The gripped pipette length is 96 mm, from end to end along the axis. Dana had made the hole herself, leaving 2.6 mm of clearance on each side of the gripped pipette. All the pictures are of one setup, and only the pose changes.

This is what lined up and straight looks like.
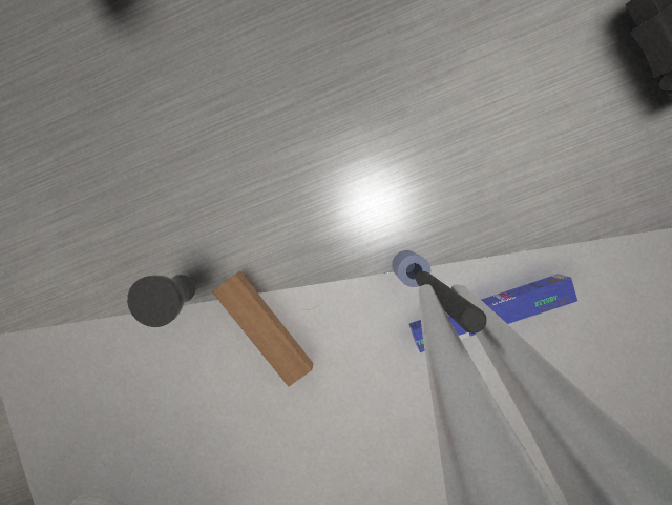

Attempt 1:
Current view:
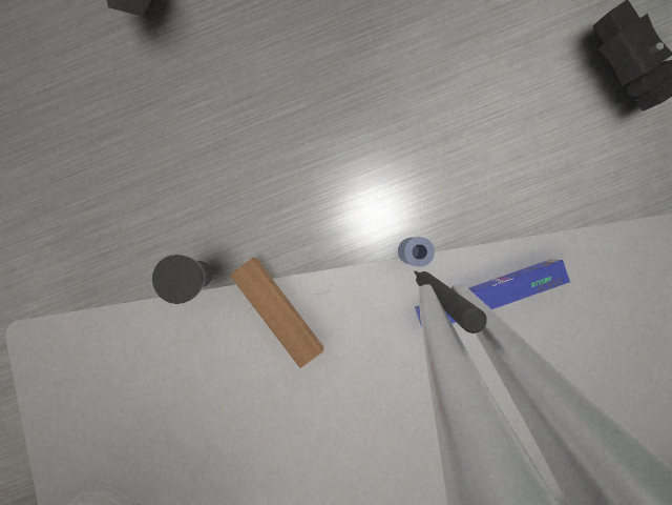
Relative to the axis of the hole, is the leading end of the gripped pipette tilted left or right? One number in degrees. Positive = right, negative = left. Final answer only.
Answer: 1

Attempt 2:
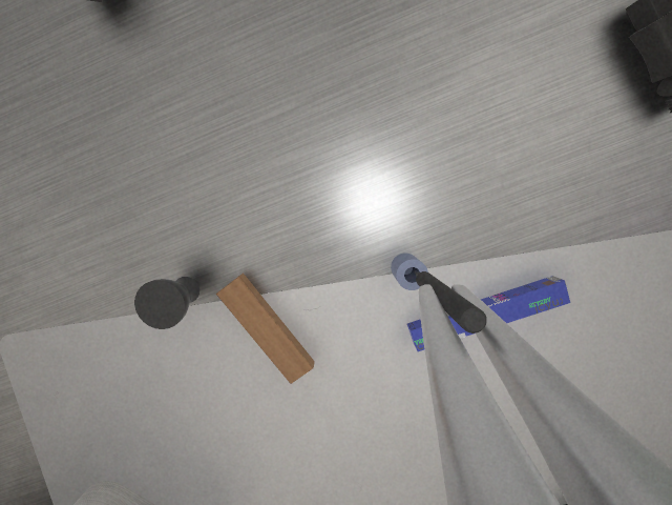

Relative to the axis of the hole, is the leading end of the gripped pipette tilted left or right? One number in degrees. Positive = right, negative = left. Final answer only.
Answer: 0

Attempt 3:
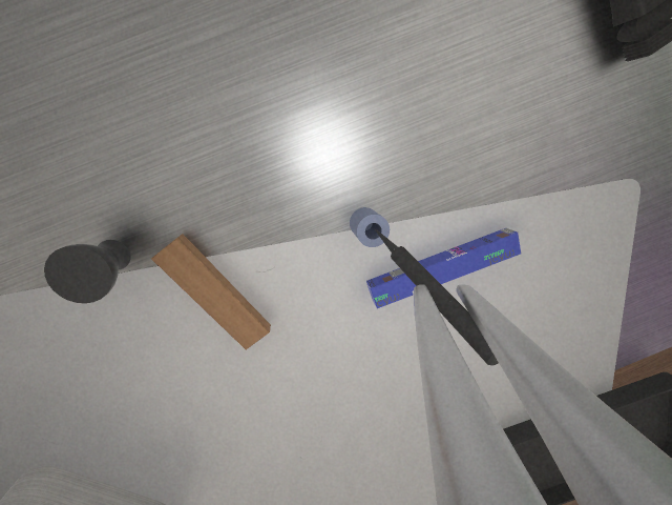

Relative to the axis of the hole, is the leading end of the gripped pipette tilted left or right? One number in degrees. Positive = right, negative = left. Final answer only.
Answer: -16

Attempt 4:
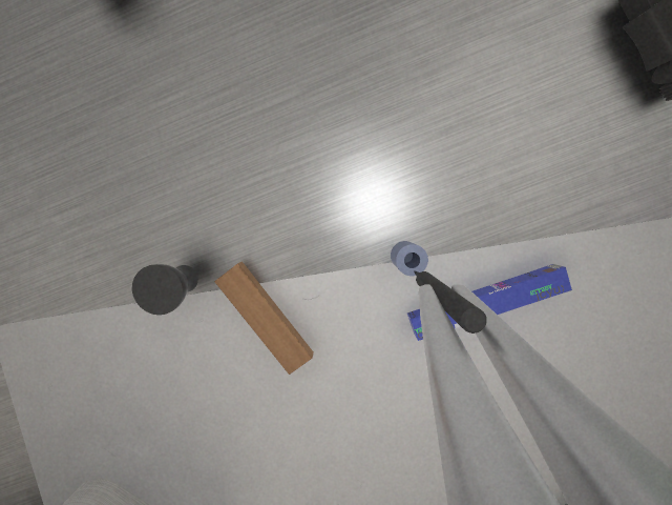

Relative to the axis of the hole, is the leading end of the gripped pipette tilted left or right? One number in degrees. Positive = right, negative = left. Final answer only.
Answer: 0

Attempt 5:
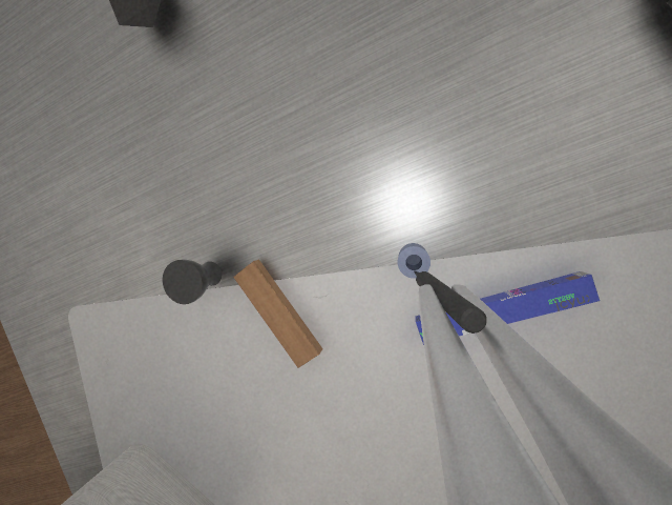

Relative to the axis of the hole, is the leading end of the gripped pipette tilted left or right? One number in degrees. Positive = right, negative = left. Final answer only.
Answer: -11

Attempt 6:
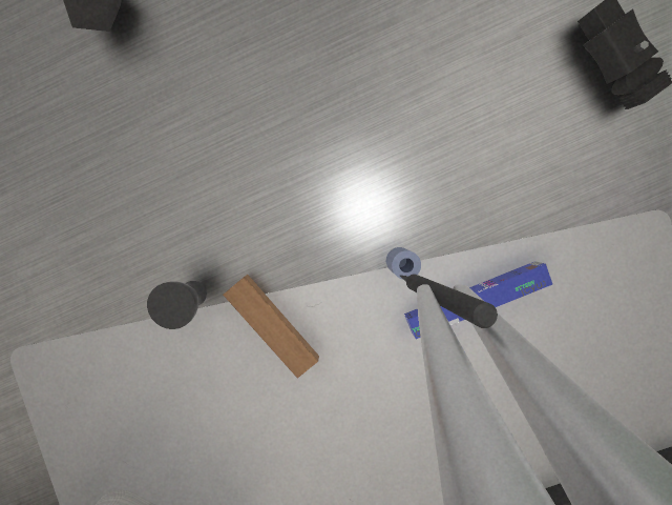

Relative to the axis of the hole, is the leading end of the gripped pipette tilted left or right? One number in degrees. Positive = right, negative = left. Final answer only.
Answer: -6

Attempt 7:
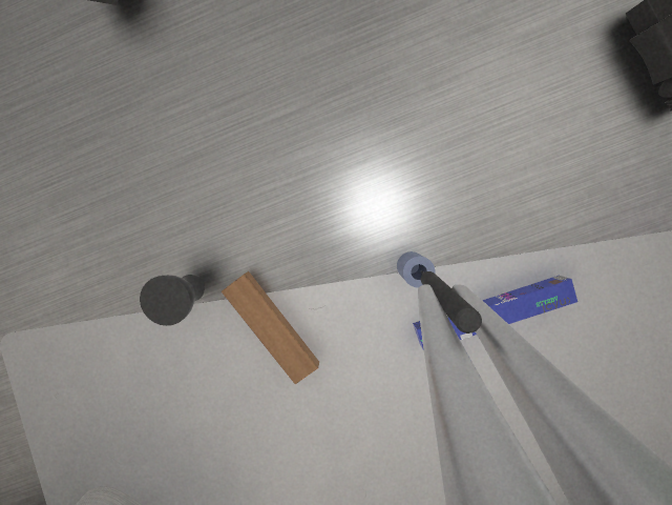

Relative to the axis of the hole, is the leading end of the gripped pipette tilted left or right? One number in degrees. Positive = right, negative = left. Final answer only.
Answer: 4
